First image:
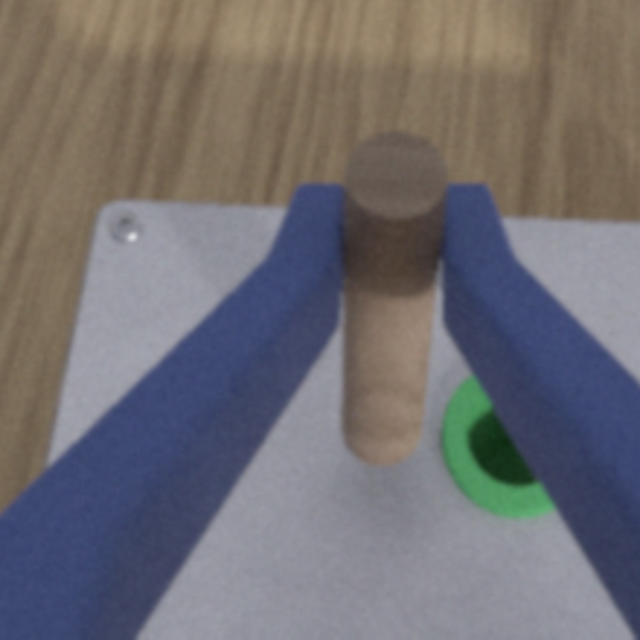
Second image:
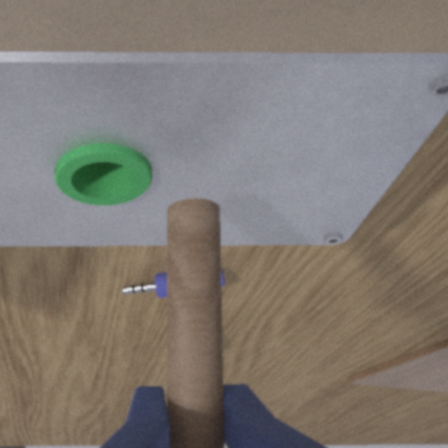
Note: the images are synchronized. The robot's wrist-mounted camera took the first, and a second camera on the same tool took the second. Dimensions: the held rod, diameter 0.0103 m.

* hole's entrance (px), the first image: (516, 434)
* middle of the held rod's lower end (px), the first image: (381, 425)
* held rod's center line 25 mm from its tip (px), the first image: (387, 325)
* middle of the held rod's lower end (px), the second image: (193, 209)
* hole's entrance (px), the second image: (103, 181)
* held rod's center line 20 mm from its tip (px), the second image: (194, 308)
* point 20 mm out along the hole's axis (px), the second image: (104, 271)
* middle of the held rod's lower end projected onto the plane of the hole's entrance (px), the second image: (191, 173)
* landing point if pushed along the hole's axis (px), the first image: (382, 448)
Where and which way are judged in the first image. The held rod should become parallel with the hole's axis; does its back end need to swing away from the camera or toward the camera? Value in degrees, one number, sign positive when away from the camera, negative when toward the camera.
-6
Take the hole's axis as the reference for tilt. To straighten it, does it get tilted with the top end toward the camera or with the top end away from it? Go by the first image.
Top toward
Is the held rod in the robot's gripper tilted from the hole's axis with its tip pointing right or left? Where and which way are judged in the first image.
left
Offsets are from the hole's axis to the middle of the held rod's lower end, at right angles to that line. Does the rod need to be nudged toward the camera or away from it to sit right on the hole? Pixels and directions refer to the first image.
Away from it
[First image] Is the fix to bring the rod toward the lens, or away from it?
Away from the lens, 3.3 mm.
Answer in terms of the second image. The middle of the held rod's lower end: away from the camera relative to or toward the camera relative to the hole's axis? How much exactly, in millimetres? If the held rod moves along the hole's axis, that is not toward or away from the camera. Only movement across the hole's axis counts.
1.2 mm toward
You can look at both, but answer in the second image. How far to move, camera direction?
1.2 mm away from the camera.
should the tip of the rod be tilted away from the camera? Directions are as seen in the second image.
yes
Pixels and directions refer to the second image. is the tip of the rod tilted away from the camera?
no
